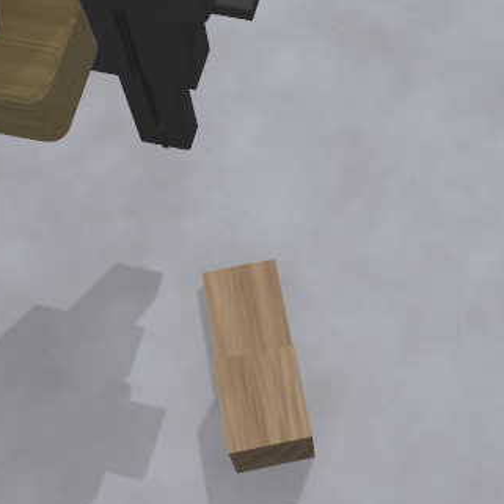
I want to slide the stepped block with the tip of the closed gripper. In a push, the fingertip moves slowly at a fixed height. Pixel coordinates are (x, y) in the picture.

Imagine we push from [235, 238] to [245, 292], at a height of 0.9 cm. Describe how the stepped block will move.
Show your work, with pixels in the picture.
In the picture, it goes mostly down.
The center of mass is at [260, 383].
The push's line passes through the center of mass.
Pushing down, through the center of mass, slides it with almost no turn.
Answer: It slides along with almost no turn.
